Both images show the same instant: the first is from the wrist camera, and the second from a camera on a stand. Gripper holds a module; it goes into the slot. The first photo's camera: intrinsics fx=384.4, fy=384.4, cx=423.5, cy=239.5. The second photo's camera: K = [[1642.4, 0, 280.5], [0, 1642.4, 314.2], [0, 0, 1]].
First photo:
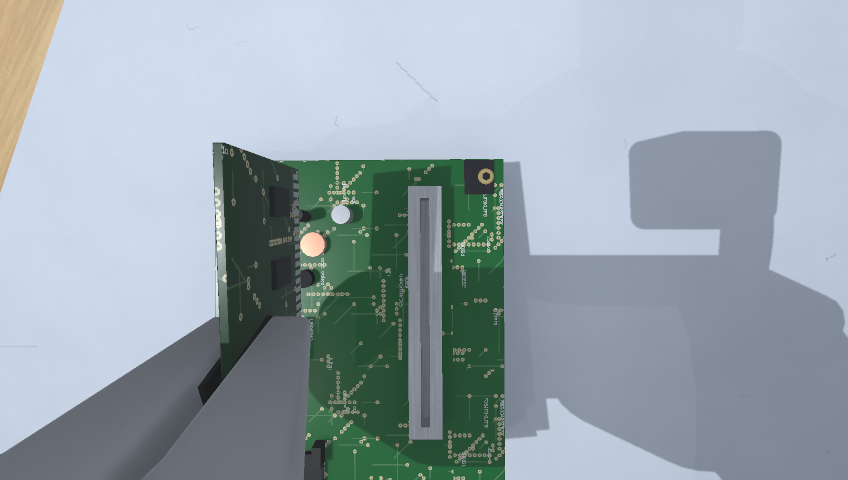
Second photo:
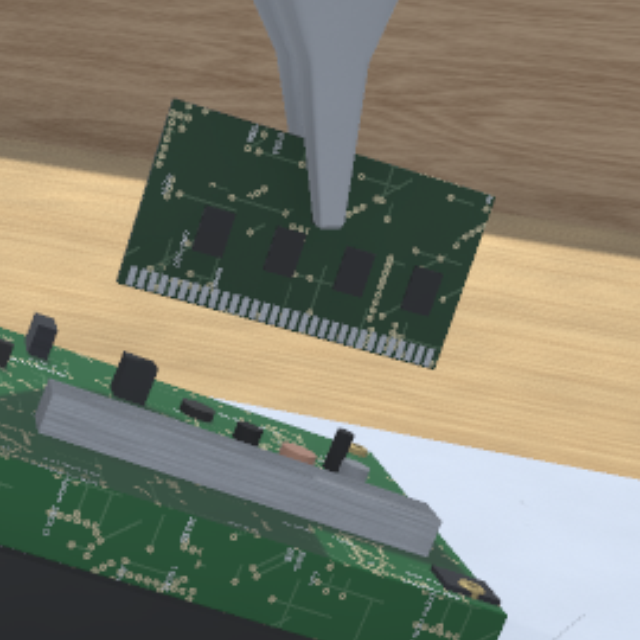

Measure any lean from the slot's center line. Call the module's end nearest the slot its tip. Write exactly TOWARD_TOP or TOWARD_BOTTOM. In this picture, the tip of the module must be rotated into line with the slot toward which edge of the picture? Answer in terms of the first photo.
TOWARD_BOTTOM
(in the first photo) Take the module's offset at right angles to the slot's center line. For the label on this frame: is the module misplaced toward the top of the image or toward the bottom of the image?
Top
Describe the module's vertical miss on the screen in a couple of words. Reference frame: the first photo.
Too far up
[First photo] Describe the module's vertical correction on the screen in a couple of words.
Move it down
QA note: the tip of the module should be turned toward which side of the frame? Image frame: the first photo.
Right
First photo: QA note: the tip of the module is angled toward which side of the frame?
Left
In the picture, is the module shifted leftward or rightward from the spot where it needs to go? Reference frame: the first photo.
It's shifted leftward.
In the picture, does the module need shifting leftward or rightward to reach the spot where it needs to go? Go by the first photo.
It needs shifting rightward.
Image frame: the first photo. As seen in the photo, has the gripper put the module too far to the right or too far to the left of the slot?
It has put it too far to the left.
